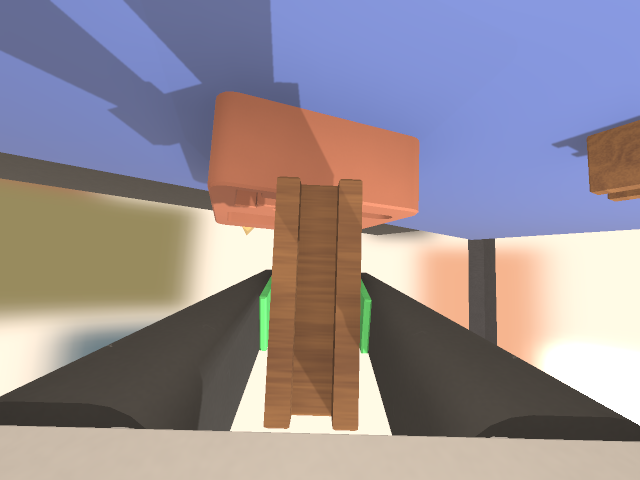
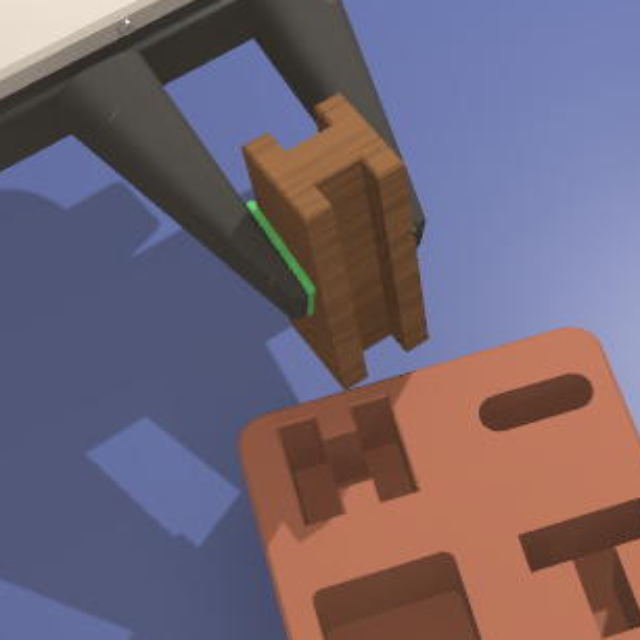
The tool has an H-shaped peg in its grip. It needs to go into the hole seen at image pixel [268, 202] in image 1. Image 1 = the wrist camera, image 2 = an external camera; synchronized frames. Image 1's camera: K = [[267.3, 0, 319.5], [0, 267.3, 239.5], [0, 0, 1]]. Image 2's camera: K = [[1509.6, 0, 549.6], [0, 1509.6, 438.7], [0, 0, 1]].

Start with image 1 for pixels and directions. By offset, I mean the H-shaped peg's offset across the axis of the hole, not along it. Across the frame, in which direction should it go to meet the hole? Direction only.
left
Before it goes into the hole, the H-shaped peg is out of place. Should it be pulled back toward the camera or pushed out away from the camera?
Pushed out
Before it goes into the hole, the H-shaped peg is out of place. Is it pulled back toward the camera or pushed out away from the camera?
Pulled back
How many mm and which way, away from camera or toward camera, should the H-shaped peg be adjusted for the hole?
34 mm away from the camera.
